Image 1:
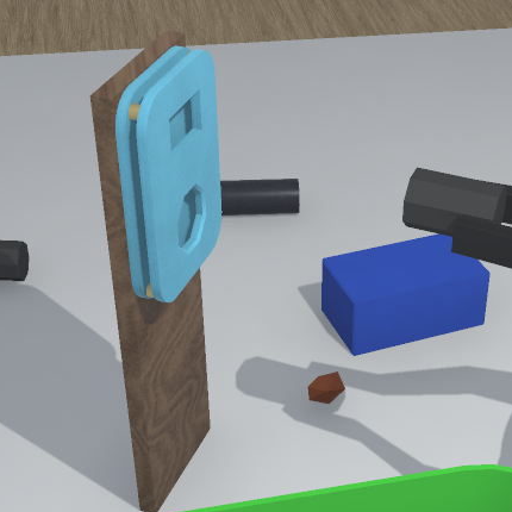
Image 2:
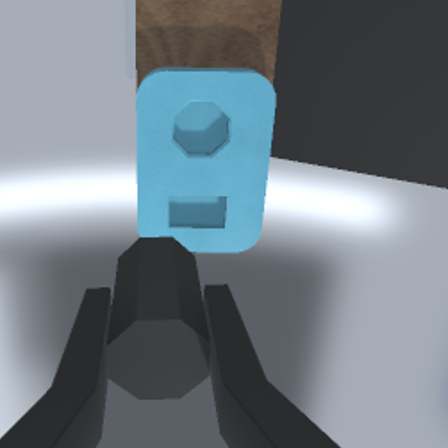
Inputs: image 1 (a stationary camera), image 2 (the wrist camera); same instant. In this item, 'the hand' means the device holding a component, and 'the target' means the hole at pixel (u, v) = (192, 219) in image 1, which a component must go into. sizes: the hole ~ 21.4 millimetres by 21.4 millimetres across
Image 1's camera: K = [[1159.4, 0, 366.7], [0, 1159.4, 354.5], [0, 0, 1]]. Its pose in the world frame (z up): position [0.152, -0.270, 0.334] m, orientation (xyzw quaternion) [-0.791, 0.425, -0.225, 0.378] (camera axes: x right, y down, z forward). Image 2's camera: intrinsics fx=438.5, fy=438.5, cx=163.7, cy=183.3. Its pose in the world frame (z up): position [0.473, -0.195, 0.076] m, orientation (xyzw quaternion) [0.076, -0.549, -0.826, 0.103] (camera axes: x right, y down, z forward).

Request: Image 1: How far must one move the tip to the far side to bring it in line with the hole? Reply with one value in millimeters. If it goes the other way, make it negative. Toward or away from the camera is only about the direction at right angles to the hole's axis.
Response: -4.5
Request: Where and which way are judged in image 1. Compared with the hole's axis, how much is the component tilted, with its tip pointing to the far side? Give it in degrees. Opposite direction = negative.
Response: 2
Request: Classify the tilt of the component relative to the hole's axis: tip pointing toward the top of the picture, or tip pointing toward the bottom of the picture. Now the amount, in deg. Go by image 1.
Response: 2° up
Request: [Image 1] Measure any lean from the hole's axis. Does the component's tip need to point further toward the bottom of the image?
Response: Yes
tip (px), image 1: (411, 197)
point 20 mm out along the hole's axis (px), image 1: (245, 229)
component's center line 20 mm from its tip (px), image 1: (468, 209)
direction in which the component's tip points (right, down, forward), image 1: [-0.94, -0.24, 0.23]
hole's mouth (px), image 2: (201, 129)
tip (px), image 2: (156, 270)
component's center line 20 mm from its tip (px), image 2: (158, 324)
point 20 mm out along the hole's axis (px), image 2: (204, 145)
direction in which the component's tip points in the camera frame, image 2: [-0.03, -0.37, 0.93]
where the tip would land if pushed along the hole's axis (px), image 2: (161, 166)
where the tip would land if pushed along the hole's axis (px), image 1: (207, 159)
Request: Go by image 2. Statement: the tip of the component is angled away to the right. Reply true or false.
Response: false
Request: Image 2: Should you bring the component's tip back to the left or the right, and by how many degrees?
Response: The right, 2°
